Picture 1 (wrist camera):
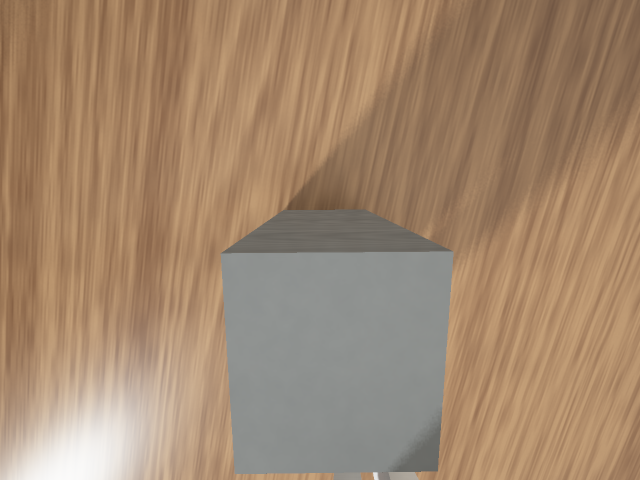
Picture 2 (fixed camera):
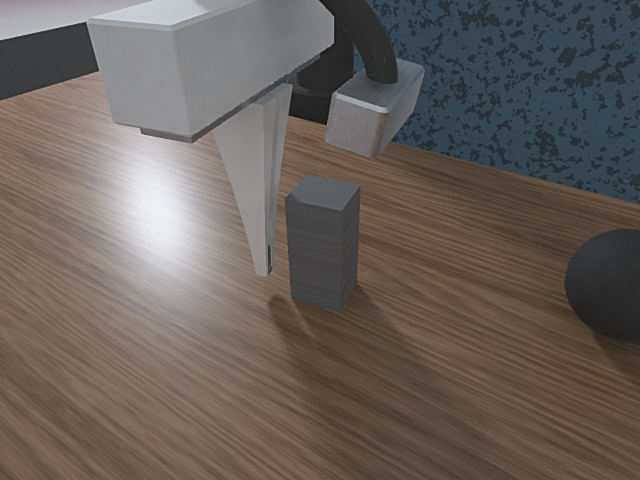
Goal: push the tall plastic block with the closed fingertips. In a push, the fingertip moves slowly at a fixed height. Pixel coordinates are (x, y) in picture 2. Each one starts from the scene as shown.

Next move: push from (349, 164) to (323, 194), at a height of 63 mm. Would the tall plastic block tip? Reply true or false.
true

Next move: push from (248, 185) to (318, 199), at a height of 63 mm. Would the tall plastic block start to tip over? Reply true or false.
true
